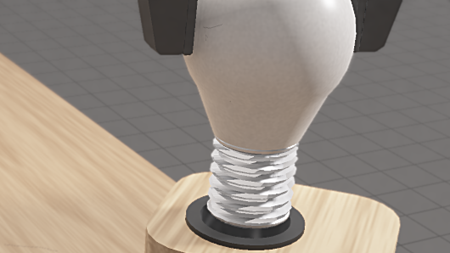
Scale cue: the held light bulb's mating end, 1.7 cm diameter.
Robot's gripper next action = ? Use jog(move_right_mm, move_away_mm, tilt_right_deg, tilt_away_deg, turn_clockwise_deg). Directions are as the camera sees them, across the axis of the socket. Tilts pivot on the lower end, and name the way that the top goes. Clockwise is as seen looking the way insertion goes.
jog(-0.5, -0.3, 0, 0, 0)

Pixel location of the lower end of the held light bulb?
[248, 211]

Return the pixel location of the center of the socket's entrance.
[245, 217]

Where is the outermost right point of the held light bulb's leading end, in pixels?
[286, 215]

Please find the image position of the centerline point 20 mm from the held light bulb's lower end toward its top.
[258, 118]

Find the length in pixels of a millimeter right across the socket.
5.0

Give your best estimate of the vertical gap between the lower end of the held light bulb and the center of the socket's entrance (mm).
1.3

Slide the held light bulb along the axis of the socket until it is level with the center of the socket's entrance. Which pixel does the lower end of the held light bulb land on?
[247, 216]

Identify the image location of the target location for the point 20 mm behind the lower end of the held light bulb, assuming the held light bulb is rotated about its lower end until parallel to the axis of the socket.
[258, 118]
